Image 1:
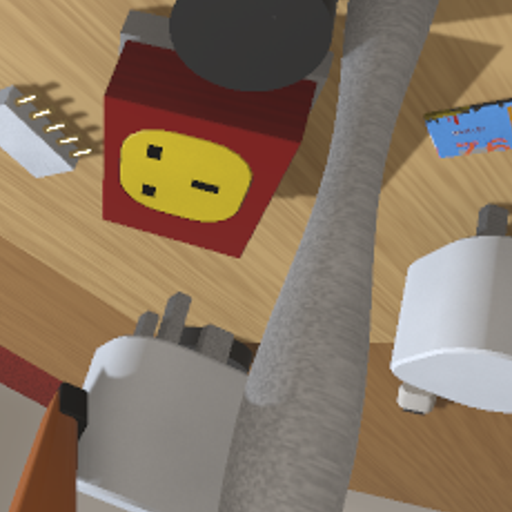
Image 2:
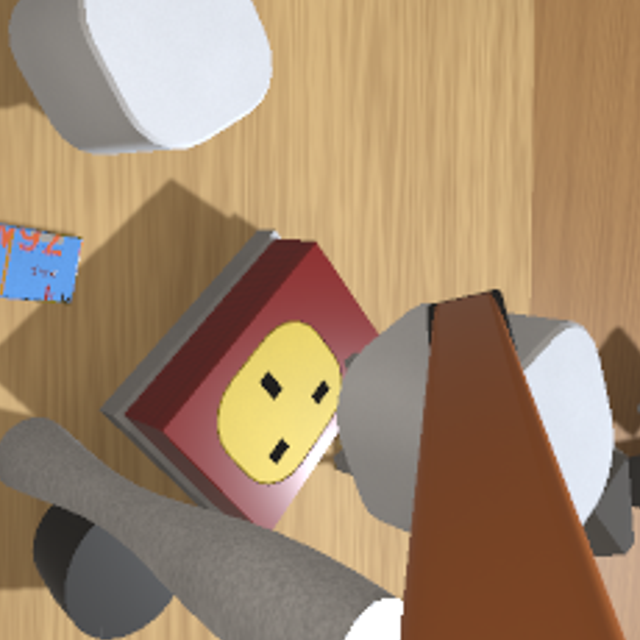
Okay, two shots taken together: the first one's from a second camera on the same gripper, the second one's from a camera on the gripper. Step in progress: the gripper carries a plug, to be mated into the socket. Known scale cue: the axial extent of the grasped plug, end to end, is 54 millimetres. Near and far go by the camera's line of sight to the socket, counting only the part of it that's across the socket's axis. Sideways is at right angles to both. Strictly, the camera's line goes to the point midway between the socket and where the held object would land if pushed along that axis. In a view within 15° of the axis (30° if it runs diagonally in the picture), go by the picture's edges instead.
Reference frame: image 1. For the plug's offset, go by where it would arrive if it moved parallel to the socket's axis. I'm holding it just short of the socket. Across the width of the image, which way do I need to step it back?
To the left.

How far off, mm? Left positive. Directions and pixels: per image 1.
-15.9 mm

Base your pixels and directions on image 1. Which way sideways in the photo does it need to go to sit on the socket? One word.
left

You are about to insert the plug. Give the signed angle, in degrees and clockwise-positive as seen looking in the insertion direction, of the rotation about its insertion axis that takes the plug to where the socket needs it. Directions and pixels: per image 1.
-17.4°
